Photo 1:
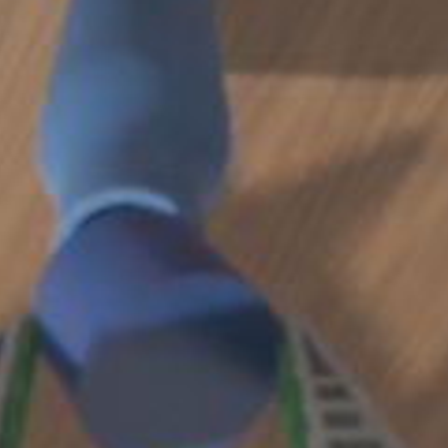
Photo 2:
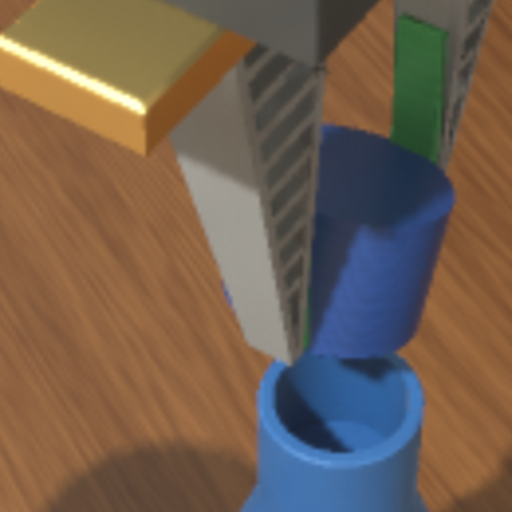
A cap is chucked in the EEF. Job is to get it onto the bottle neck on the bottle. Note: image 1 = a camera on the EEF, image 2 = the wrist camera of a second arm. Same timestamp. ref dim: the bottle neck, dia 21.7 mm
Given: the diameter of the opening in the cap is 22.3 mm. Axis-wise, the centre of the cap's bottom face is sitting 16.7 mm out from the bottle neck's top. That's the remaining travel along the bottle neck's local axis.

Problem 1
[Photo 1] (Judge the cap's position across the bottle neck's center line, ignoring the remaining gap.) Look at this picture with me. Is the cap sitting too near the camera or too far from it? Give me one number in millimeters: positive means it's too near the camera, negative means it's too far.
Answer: +3.4 mm
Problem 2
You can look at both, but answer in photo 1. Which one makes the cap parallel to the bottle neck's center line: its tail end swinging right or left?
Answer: left
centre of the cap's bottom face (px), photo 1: (125, 298)
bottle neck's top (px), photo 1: (128, 261)
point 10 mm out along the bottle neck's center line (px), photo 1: (126, 296)
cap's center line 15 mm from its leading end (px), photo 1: (171, 359)
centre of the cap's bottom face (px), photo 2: (321, 303)
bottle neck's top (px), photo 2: (341, 397)
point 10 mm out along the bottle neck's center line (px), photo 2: (343, 348)
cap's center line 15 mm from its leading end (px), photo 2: (347, 198)
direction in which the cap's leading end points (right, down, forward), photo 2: [-0.22, 0.84, 0.49]
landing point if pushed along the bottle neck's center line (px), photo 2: (319, 386)
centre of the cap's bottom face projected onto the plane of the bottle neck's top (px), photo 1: (128, 238)
